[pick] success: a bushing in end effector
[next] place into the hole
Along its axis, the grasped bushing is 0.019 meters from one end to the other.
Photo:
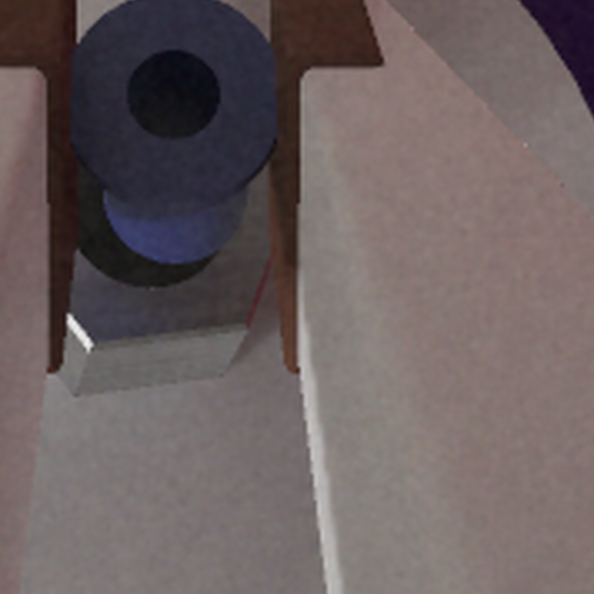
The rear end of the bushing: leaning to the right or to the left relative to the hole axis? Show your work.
Tip at (175, 191)
10 mm back along its center line: (174, 142)
If it were straight, that would be at (195, 137)
The difference has a component of 18.5 px to the left
At about 16.32 px/mm, that's 18.5 / 16.32 = 1.1 mm
Its rear end leans asin(1.1 / 10) = 6° that way, so its tip points to the right
So: left
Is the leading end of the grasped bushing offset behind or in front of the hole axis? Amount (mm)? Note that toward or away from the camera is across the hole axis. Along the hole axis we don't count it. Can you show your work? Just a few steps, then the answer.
Tip at (175, 191), hole at (148, 203)
Gap along the axis ≈ 6.6 mm
Pushed straight in, it lands at (163, 223)
Its miss has a component of 13.4 px toward the viewer
Scale that way ≈ 14.04 px/mm
Offset = 13.4 / 14.04 = 1.0 mm
So: 1.0 mm in front
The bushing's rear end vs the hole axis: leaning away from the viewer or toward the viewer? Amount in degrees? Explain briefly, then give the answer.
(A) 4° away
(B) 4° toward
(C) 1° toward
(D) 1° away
Tip at (175, 191)
10 mm back along its center line: (174, 142)
If it were straight, that would be at (195, 137)
The difference has a component of 11.2 px toward the viewer
At about 15.38 px/mm, that's 11.2 / 15.38 = 0.7 mm
Its rear end leans asin(0.7 / 10) = 4° that way, so its tip points away from the viewer
So: B
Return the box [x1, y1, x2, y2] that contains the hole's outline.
[63, 121, 232, 287]
